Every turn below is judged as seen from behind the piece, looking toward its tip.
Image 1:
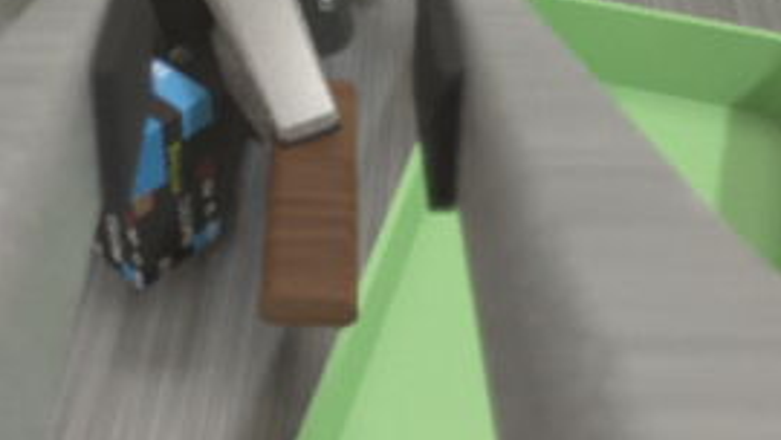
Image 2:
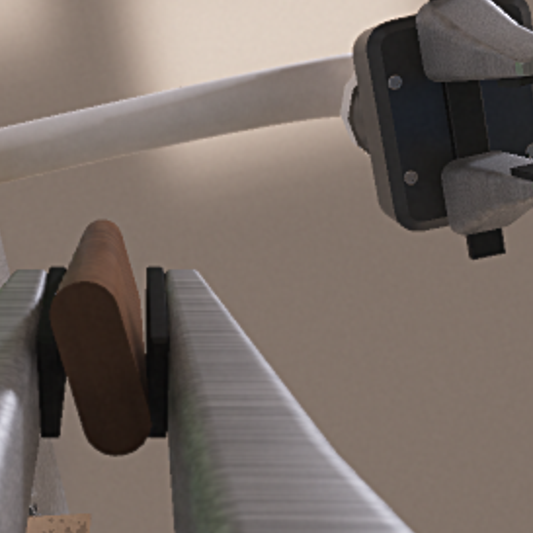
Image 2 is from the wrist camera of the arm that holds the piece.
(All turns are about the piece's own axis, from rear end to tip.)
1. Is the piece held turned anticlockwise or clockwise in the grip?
Anticlockwise
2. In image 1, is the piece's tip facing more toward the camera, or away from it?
Toward
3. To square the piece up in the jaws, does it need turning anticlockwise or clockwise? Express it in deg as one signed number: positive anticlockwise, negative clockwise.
-16
